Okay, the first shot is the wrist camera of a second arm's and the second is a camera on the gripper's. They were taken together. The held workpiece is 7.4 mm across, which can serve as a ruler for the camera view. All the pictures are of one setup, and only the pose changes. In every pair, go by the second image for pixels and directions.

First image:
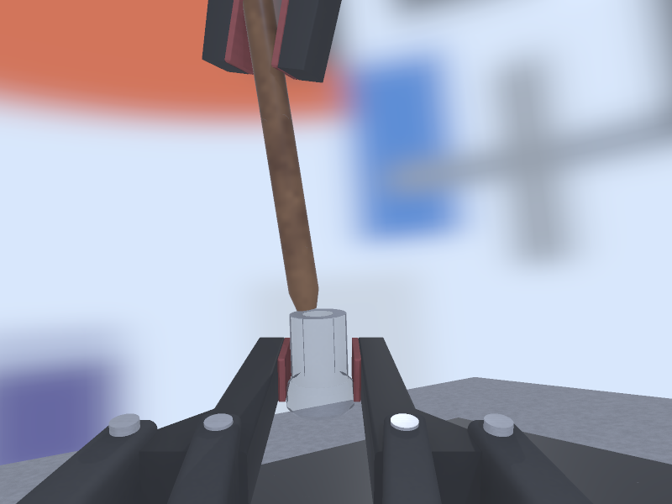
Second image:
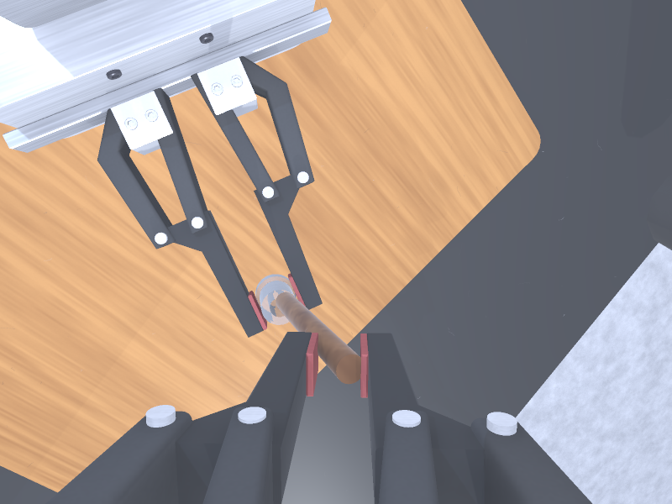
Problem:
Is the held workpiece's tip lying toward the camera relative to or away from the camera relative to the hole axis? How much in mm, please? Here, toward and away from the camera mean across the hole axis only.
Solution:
3 mm toward
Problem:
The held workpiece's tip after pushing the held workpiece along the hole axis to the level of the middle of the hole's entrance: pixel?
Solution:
(282, 297)
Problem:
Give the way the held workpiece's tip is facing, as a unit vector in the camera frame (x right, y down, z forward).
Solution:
[-0.33, -0.13, 0.94]

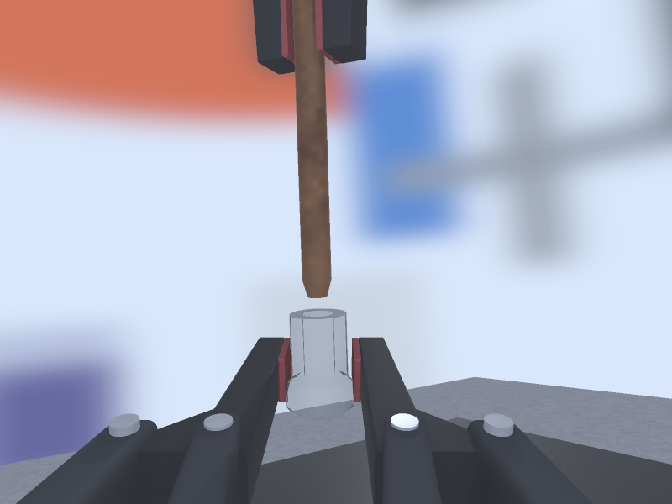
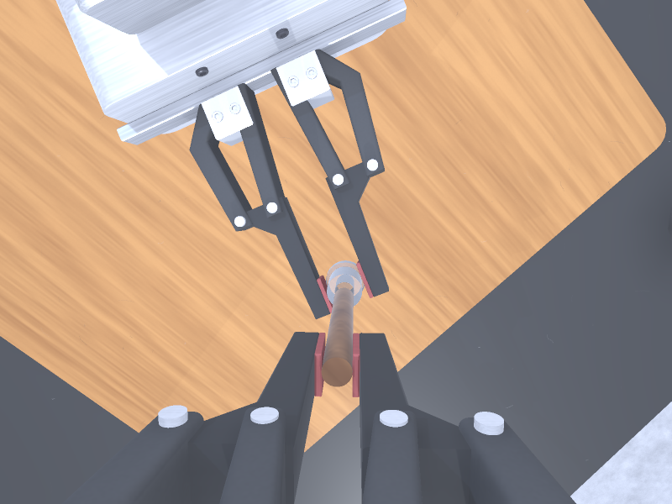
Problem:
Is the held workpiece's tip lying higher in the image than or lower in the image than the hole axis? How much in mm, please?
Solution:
0 mm
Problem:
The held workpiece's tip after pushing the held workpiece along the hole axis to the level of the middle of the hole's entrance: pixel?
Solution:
(344, 291)
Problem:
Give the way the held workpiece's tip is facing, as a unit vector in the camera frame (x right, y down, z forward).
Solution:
[0.04, -0.16, 0.99]
